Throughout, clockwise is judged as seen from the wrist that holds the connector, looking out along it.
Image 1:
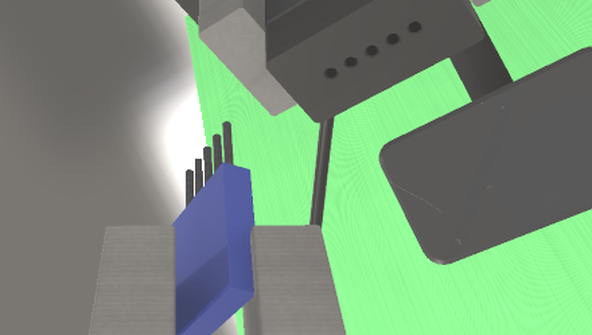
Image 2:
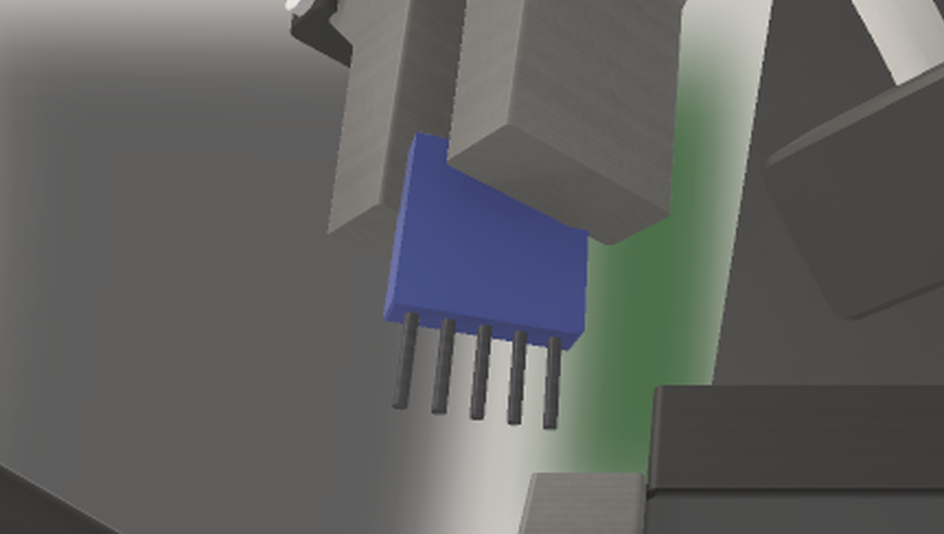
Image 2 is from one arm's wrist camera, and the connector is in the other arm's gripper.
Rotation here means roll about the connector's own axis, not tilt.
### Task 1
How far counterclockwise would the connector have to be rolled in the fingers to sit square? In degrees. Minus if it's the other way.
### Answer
+24

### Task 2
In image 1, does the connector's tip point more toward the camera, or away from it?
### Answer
Away
